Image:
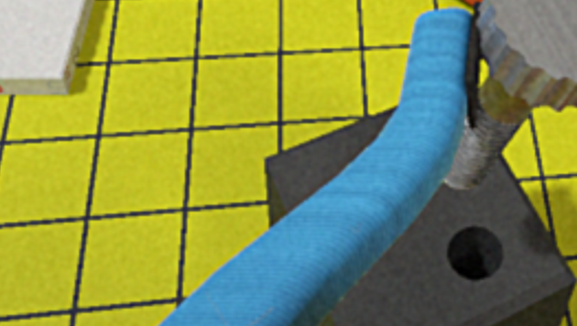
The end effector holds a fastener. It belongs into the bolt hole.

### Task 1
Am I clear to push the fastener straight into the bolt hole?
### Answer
No. Tilt the fastener's back end 14° to the left and 2° toward the viewer, pivoting on its bottom. Shift the fastener 5.0 mm to the right. Then guide it straight in.
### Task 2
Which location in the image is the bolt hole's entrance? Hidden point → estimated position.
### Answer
[475, 252]
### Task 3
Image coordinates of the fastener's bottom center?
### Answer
[459, 166]
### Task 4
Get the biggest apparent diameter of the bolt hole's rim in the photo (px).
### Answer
57
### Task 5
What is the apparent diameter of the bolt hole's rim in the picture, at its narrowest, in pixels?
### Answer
54
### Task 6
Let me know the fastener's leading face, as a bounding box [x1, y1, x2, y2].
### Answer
[434, 143, 483, 190]
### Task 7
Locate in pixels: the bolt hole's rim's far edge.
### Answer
[480, 226]
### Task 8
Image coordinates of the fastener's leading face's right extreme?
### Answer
[483, 174]
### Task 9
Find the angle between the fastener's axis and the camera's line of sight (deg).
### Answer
35
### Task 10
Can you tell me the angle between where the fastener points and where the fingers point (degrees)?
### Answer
76
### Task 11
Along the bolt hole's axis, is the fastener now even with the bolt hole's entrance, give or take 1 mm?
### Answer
No
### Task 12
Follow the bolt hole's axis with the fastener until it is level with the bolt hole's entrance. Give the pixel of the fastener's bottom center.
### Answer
[445, 249]
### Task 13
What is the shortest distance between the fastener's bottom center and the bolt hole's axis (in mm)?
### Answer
5.0
